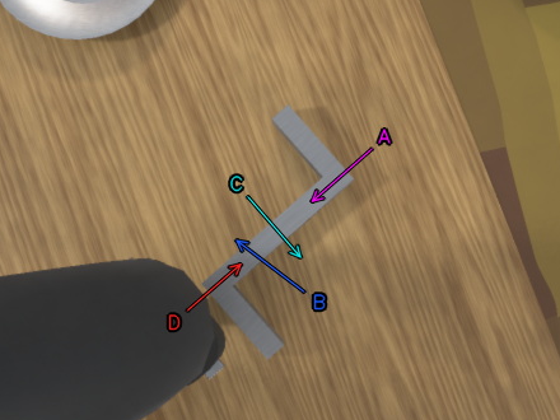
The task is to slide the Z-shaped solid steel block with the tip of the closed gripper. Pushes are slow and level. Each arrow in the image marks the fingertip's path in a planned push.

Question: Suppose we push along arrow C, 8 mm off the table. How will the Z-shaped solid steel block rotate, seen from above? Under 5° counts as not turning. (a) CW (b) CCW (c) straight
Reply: c
